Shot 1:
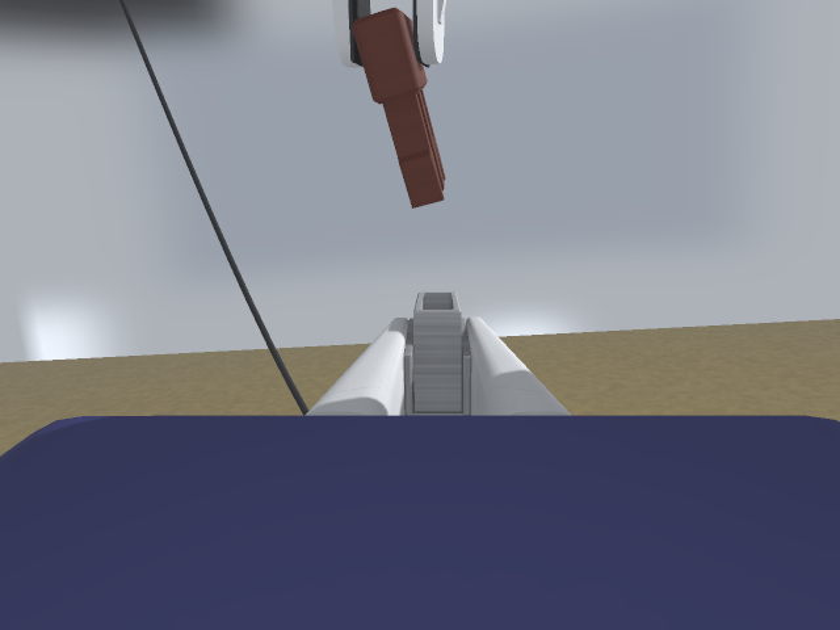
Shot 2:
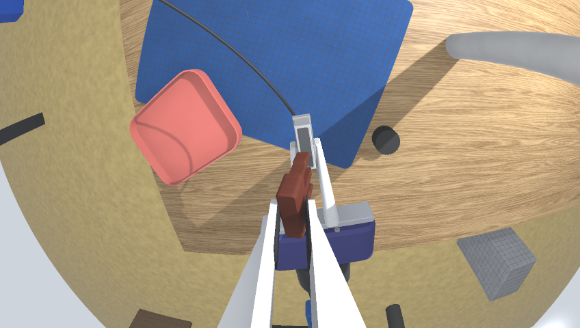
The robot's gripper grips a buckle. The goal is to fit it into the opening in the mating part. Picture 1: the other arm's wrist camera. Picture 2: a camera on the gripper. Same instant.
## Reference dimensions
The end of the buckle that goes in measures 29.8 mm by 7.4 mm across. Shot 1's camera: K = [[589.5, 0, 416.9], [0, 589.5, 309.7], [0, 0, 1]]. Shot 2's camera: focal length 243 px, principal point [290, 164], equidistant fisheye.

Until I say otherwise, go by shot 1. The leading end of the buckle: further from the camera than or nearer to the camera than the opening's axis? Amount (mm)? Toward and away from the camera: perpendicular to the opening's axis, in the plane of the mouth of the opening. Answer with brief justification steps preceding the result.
Shot 1: leading end at [430, 192], opening at [437, 300]
Shot 2: leading end at [305, 170], opening at [305, 148]
Let g be the gap along the axis, d the offset away from shot 1's camera, and s the offset to the right in shot 1
s ≈ -1.5 mm
In shot 1 it looks 26.3 mm out along the axis: 0.99 g + 0.14 d = 26.3
In shot 2 it looks 13.2 mm out along the axis: 0.33 g - 0.94 d - 0.06 s = 13.2
Solving: g = 27.2 mm, d = -4.4 mm
Answer: 4.4 mm nearer
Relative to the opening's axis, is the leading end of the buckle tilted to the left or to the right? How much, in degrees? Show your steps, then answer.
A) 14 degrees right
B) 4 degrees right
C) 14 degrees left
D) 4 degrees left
Leading end at [430, 192]
30 mm back along its center line: [395, 63]
If it were straight, that would be at [429, 61]
The difference has a component of 32.8 px to the left
At about 4.36 px/mm, that's 32.8 / 4.36 = 7.5 mm
Its back end leans asin(7.5 / 30) = 14° that way, so its leading end points to the right
Answer: A
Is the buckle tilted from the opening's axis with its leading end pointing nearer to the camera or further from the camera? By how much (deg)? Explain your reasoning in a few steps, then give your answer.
If it were straight, the buckle would be seen about 92° from end-on
It's seen about 79° from end-on
Its back end leans 92 - 79 = 13° nearer to the camera, so its leading end points further from the camera
Answer: 13 degrees further
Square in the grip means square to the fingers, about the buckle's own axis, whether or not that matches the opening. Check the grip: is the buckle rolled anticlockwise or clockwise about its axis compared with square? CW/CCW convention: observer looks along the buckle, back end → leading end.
Anticlockwise
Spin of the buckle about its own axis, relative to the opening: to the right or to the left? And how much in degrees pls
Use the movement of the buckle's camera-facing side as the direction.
3 degrees left
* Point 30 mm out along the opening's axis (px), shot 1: [436, 181]
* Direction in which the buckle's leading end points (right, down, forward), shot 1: [0.27, 0.89, 0.36]
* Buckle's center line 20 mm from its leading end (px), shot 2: [298, 192]
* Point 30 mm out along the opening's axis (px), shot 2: [307, 164]
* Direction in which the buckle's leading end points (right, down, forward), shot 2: [0.24, -0.60, 0.76]
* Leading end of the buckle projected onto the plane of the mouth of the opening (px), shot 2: [304, 154]
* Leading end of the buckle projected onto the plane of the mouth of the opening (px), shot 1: [431, 302]
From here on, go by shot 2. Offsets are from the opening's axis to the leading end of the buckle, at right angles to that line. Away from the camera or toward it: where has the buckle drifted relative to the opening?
Away from it
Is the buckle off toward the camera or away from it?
away
